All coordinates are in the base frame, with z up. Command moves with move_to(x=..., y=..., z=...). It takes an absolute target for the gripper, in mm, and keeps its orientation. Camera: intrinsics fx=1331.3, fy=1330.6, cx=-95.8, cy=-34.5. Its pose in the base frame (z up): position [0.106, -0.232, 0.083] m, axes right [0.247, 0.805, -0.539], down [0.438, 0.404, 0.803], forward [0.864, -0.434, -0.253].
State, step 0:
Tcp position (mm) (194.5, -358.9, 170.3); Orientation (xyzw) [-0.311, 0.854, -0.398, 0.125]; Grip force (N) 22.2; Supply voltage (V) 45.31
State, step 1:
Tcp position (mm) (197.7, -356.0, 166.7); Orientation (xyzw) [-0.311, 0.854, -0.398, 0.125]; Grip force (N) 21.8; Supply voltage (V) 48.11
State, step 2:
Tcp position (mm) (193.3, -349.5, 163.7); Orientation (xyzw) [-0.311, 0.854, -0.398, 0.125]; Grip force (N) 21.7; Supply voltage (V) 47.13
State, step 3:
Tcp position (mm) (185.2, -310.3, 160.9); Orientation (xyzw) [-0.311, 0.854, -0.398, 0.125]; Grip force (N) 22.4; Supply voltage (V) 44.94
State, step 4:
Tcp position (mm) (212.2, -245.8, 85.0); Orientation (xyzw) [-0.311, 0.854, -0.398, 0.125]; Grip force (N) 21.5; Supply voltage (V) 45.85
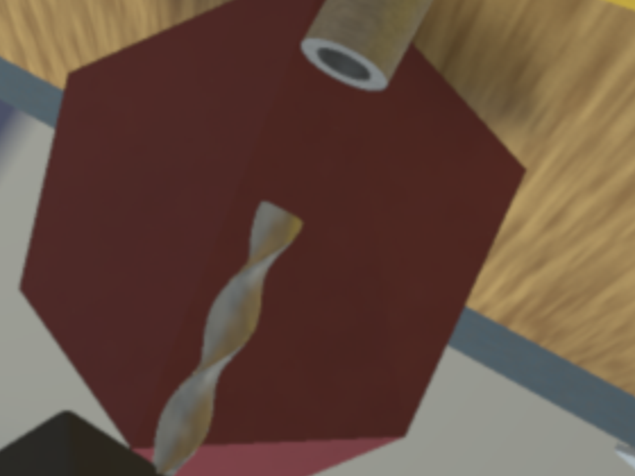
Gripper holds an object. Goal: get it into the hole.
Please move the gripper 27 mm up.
move_to(x=212.2, y=-245.8, z=112.0)
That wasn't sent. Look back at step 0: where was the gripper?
(194.5, -358.9, 170.3)
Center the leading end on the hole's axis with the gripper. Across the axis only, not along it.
move_to(x=213.6, y=-247.4, z=85.0)
